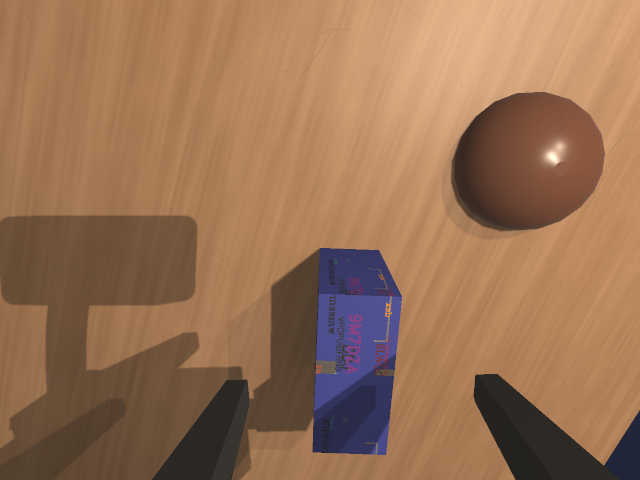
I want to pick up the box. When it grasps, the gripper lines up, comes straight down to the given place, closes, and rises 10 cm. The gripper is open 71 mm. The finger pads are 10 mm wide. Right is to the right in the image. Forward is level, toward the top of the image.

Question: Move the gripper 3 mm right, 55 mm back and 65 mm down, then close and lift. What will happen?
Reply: It's held firmly, and lifts cleanly.

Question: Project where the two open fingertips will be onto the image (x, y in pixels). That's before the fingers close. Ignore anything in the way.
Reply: [282, 402] and [420, 399]

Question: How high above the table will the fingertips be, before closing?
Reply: 37 mm

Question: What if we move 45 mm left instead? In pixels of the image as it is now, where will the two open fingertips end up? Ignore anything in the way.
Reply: [105, 390] and [329, 384]

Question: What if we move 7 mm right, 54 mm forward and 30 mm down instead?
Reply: [275, 205] and [476, 199]

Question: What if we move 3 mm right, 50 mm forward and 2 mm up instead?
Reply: [248, 239] and [506, 232]

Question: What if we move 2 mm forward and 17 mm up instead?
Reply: [236, 423] and [499, 417]

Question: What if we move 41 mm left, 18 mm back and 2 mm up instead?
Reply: [123, 442] and [342, 437]

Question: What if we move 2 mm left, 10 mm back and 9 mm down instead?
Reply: [248, 398] and [454, 393]
